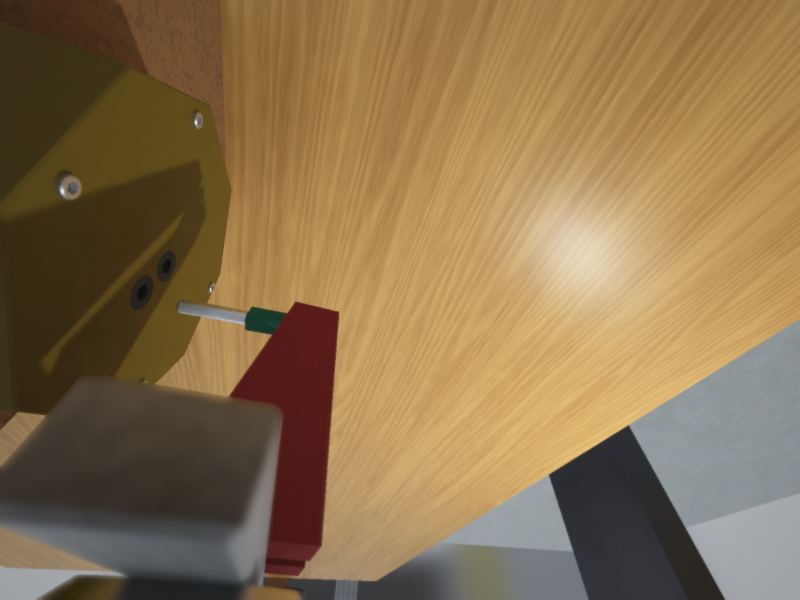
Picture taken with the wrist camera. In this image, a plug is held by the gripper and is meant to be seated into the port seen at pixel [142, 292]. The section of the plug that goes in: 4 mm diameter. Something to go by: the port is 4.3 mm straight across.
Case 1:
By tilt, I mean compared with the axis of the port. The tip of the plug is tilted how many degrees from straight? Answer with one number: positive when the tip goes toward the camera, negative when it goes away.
+2°
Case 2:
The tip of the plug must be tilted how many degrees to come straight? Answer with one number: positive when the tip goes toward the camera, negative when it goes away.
-2°
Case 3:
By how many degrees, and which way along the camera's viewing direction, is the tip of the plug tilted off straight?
2° toward the camera
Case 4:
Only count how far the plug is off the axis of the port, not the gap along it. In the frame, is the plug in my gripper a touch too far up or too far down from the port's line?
down
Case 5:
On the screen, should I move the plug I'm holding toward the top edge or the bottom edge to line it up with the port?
top
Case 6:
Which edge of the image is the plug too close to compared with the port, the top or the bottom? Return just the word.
bottom
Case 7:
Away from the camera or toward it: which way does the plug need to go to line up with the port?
toward
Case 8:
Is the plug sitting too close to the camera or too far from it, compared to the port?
Too far
